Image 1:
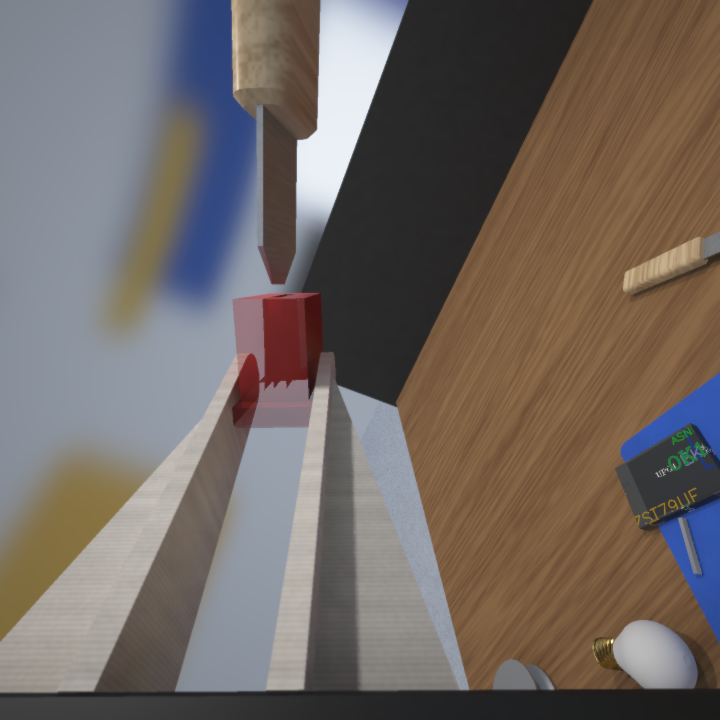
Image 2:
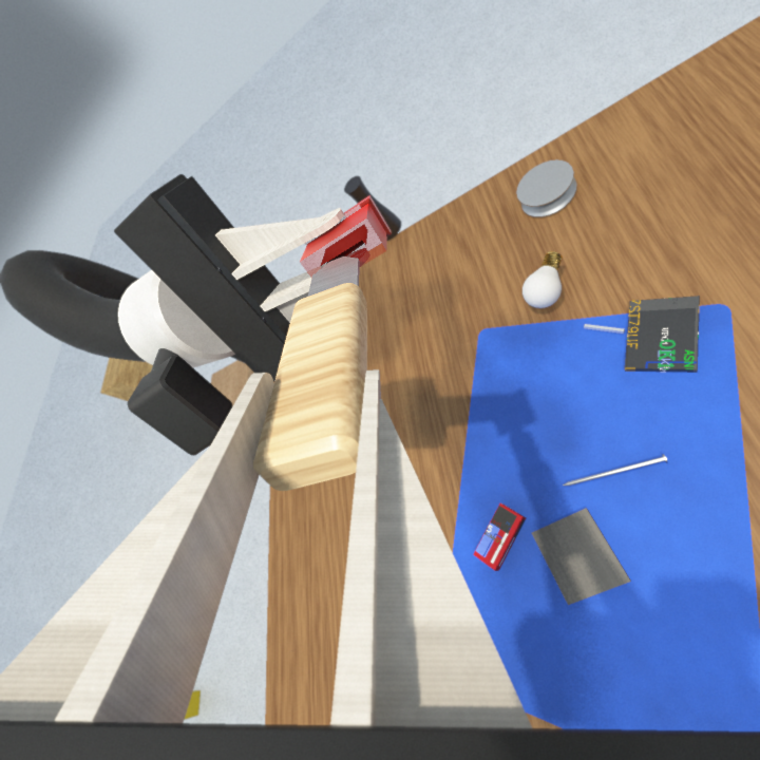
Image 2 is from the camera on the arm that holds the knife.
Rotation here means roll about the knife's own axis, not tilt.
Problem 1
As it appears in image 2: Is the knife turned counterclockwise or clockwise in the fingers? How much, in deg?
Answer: counterclockwise, 18°
